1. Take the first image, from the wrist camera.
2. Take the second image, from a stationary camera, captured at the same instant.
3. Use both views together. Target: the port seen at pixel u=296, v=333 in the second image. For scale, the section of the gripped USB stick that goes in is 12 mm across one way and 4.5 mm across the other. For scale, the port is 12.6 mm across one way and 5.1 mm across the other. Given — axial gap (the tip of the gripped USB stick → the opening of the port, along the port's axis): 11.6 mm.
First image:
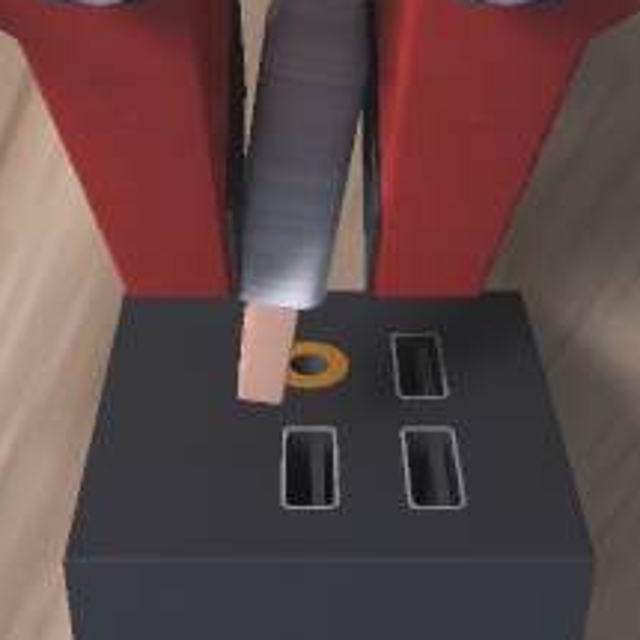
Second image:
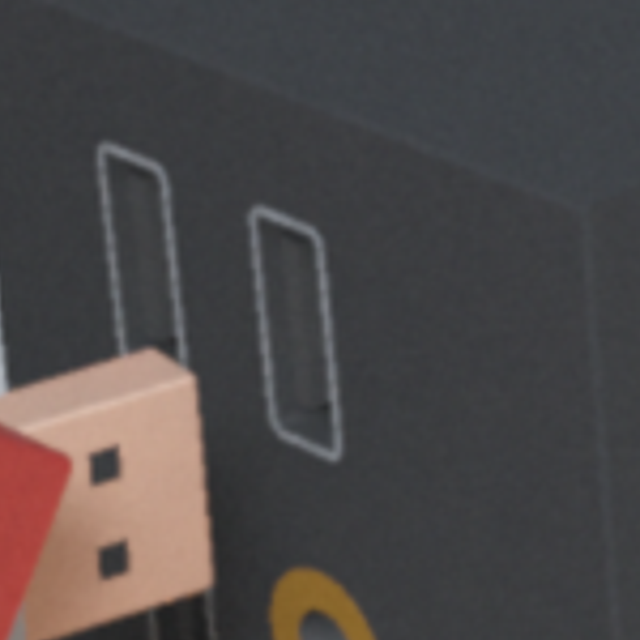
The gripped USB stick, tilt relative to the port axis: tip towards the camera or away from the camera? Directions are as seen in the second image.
Towards
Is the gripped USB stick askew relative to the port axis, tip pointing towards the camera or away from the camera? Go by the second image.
Towards
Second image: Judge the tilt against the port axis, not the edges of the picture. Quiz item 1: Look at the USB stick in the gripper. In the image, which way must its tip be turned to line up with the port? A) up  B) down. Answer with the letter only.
A
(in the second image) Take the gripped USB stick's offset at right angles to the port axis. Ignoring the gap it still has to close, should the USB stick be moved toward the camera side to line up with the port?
No
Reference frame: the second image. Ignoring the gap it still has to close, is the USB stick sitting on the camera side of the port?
Yes
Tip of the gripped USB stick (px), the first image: (261, 367)
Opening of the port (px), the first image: (309, 466)
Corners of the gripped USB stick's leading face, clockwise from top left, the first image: (242, 331), (284, 336), (282, 405), (237, 400)
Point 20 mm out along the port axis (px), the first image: (310, 307)
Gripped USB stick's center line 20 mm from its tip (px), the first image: (289, 198)
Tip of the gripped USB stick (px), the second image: (185, 467)
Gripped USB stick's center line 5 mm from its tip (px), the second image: (99, 494)
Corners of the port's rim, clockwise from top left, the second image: (254, 211), (316, 237), (337, 455), (276, 427)
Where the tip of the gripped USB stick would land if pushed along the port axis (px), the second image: (359, 390)
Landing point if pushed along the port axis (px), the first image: (263, 455)
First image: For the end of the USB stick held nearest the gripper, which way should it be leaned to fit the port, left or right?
left
